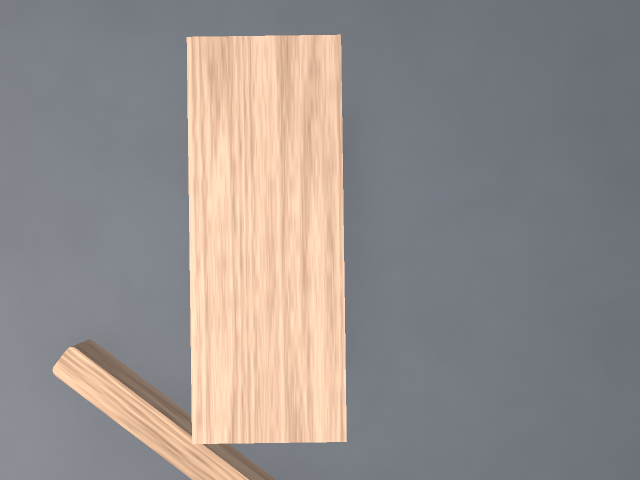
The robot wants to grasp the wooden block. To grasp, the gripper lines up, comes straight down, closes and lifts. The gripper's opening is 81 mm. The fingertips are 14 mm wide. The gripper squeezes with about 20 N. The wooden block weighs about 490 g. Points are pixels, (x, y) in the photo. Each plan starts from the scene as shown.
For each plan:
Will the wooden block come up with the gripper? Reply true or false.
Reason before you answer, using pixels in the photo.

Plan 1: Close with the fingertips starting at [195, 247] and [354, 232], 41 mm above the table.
Way in: clear.
The fingers overlap it by 37 mm from their tips.
Width at the pads: 63 mm
Once gripped, the pads press on it about 5° from head-on.
Weight: about 490 g
Center of mass: [277, 239], 2 mm horizontally from the middle of where it's gripped
The pads can hold that.
Answer: true

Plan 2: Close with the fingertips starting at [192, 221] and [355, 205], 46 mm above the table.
Way in: clear.
The fingers overlap it by 32 mm from their tips.
Width at the pads: 63 mm
Once gripped, the pads press on it about 5° from head-on.
Weight: about 490 g
Center of mass: [277, 239], 13 mm horizontally from the middle of where it's gripped
The pads can hold that.
Answer: true

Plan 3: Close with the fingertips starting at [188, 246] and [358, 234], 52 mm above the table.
Way in: clear.
The fingers overlap it by 26 mm from their tips.
Width at the pads: 63 mm
Once gripped, the pads press on it head-on.
Weight: about 490 g
Center of mass: [277, 239], 2 mm horizontally from the middle of where it's gripped
The pads can hold that.
Answer: true

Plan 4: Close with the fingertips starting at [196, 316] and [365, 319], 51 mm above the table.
Way in: clear.
The fingers overlap it by 27 mm from their tips.
Width at the pads: 63 mm
Once gripped, the pads press on it head-on.
Weight: about 490 g
Center of mass: [277, 239], 38 mm horizontally from the middle of where it's gripped
The pads can hold that.
Answer: true

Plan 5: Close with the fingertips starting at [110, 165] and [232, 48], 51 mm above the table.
Way in: clear.
The fingers overlap it by 27 mm from their tips.
They meet a corner or a slope.
That's too steep for friction to hold.
Answer: false

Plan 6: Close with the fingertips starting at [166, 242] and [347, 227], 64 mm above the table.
Way in: clear.
The fingers overlap it by 14 mm from their tips.
Width at the pads: 63 mm
Once gripped, the pads press on it head-on.
Weight: about 490 g
Center of mass: [277, 239], 3 mm horizontally from the middle of where it's gripped
The pads can hold that.
Answer: true
